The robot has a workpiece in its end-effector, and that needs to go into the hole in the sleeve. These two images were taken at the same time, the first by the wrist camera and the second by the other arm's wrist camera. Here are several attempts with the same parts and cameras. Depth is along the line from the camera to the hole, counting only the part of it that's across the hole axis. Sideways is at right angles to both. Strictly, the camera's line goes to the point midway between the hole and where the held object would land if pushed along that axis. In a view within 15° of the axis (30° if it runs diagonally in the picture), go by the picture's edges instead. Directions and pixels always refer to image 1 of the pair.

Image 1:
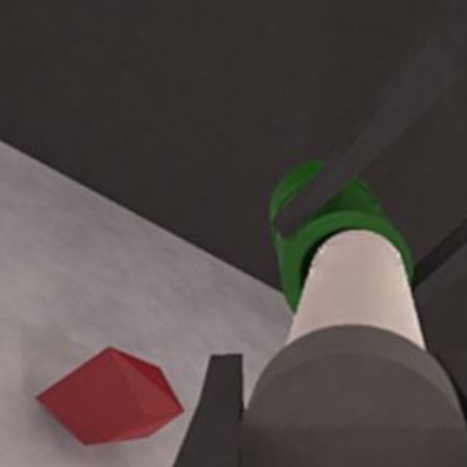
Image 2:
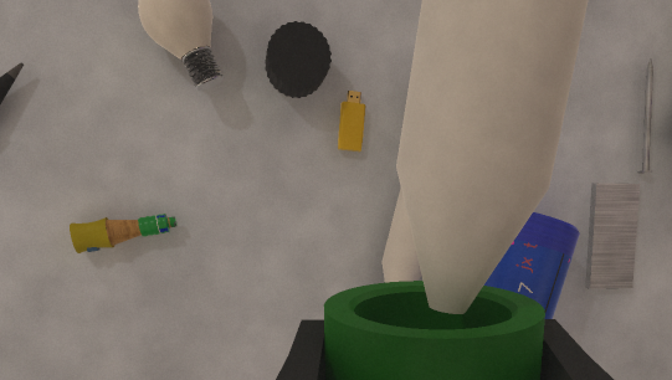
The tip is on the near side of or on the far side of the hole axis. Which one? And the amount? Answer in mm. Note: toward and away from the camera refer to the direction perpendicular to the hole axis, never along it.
3.8 mm to the near side
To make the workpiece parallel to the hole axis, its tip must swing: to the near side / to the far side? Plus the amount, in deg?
7° to the near side
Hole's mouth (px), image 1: (346, 276)

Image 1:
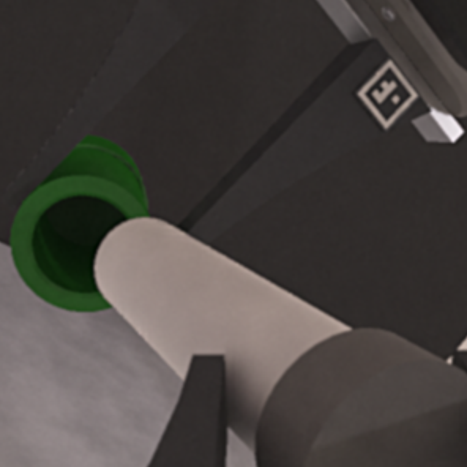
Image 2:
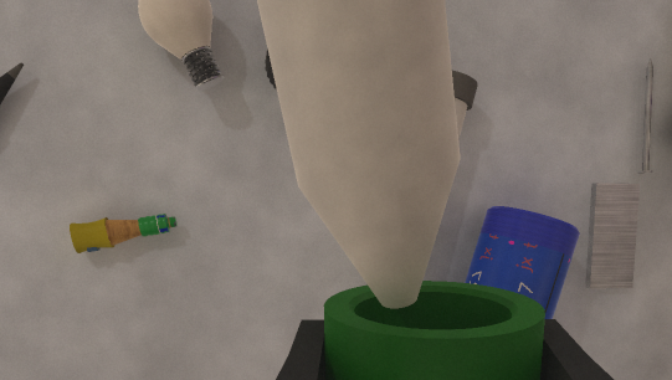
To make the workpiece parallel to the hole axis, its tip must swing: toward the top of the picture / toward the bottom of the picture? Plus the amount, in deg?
0°
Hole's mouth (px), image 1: (84, 246)
